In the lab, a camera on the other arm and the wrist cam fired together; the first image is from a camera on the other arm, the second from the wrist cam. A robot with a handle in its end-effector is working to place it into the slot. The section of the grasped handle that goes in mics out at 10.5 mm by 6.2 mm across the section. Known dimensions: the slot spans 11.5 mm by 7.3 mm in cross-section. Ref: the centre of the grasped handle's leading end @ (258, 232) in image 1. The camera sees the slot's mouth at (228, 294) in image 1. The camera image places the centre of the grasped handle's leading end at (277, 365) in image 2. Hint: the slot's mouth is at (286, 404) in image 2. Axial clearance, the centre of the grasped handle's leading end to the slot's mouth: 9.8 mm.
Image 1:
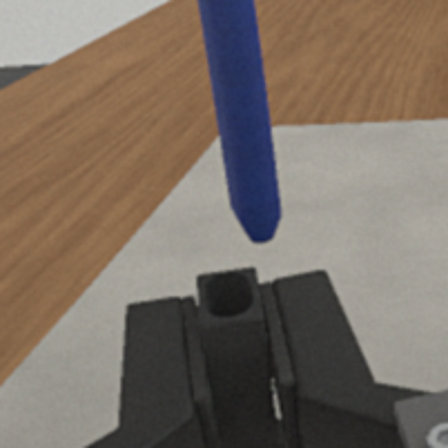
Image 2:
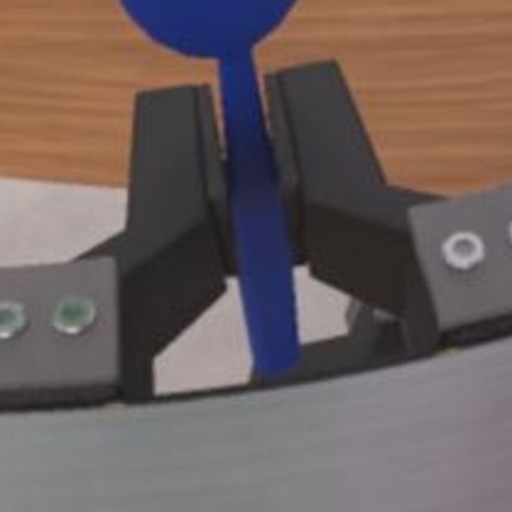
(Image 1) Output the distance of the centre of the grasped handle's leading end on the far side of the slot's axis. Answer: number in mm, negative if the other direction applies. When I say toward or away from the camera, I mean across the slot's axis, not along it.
0.7
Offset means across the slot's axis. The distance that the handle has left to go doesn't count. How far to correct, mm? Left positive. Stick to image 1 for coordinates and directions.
5.9 mm
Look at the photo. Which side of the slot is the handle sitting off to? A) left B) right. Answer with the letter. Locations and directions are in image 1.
B
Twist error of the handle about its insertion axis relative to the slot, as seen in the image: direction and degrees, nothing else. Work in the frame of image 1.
counterclockwise 13.9°
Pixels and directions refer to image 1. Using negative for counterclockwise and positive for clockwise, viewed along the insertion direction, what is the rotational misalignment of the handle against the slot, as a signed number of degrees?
-13.9°
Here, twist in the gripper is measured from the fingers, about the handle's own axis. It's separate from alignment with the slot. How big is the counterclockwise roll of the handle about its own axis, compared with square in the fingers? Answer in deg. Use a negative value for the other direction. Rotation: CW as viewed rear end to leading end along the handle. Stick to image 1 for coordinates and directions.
13.9
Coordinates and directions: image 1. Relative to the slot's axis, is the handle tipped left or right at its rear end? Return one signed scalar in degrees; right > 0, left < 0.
0.0
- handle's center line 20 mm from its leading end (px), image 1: (241, 109)
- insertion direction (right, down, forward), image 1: [0.16, 0.93, 0.32]
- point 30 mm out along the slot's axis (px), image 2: (279, 349)
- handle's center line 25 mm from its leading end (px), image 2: (270, 313)
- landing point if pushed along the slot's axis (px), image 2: (280, 382)
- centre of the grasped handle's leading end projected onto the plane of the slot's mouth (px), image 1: (266, 285)
